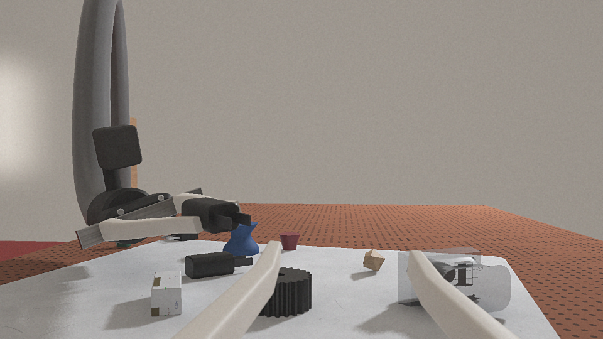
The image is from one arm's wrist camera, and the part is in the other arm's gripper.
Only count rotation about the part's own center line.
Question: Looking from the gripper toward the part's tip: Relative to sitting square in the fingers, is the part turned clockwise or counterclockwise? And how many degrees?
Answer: Counterclockwise, 13°
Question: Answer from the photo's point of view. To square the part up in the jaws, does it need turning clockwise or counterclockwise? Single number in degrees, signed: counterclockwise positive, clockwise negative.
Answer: 13
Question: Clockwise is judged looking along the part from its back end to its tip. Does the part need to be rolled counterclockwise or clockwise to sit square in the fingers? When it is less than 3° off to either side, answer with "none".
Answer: Clockwise
